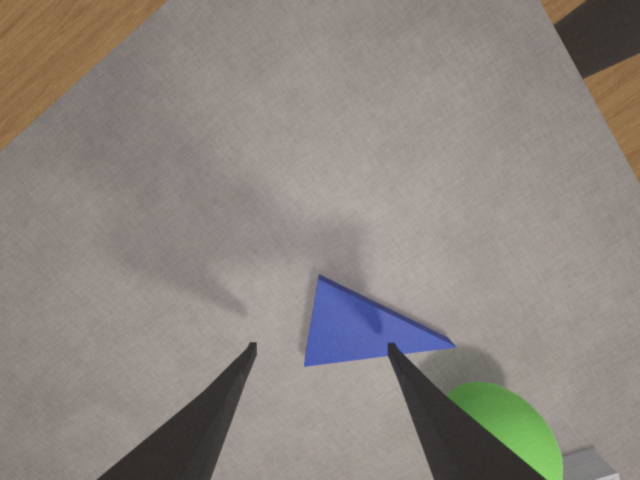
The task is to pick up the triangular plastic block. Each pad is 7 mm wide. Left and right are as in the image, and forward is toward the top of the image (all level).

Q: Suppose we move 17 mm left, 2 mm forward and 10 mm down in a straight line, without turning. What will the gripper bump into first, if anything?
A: Nothing
